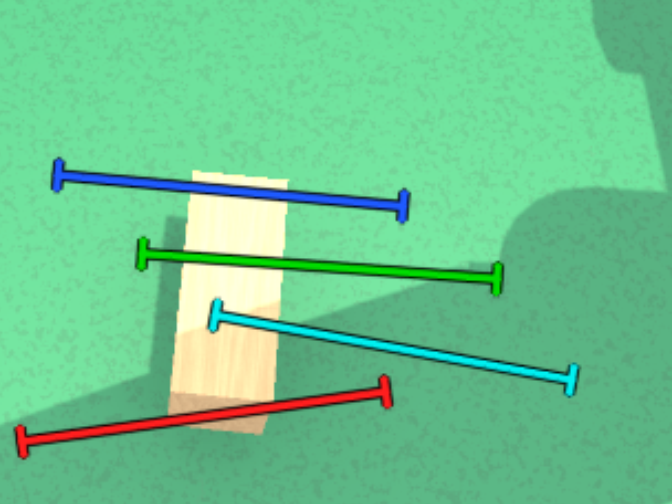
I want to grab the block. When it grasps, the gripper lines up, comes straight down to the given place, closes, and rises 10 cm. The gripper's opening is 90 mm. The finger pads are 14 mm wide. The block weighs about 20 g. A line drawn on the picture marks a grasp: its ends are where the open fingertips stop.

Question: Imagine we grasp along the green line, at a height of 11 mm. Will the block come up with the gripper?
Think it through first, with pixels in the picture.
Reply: Open fingertips: (142, 253) and (497, 278)
Way in: clear.
The fingers overlap it by 14 mm from their tips.
Width at the pads: 28 mm
Once gripped, the pads press on it head-on.
Weight: about 20 g
Center of mass: (227, 303), 13 mm horizontally from the middle of where it's gripped
The pads can hold that.
Answer: Yes
